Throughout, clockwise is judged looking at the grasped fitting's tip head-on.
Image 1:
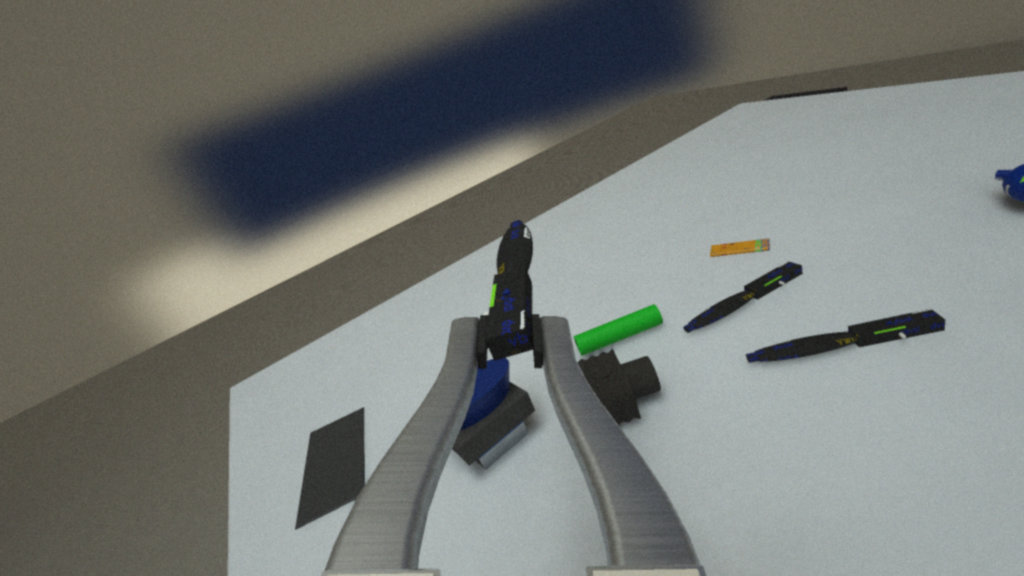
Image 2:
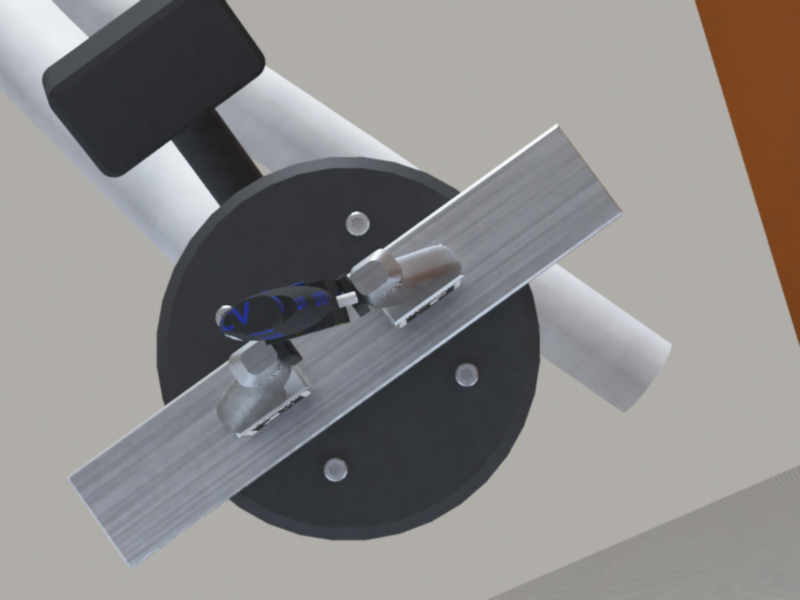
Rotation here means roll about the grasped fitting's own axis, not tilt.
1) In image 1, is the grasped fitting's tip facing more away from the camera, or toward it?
away
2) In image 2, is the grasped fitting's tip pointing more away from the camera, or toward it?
toward
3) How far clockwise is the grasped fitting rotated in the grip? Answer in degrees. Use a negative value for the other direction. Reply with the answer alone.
+20
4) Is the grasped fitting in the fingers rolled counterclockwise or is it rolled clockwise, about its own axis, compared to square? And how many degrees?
clockwise, 20°
